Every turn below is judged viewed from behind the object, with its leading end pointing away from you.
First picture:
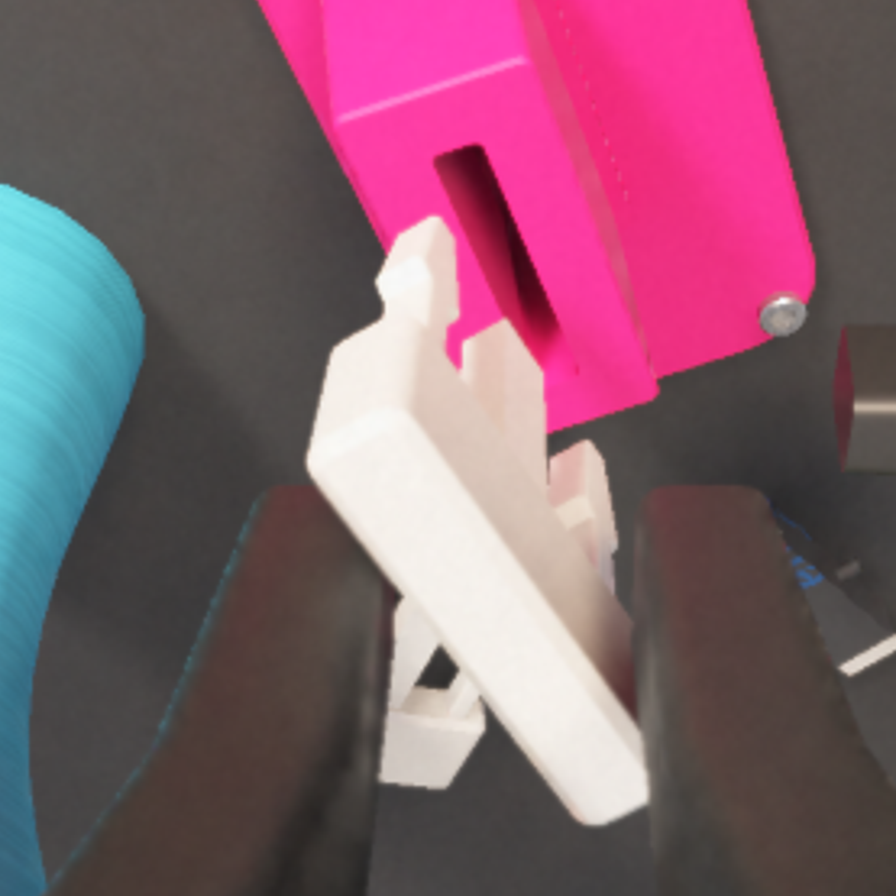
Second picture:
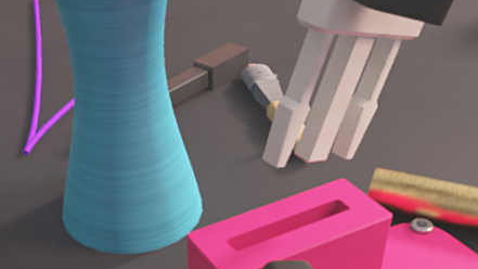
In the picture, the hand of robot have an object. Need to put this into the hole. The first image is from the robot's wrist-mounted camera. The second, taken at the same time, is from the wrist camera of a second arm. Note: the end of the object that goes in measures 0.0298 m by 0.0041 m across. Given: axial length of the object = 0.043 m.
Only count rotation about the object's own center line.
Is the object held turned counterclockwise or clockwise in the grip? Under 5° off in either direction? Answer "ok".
counterclockwise
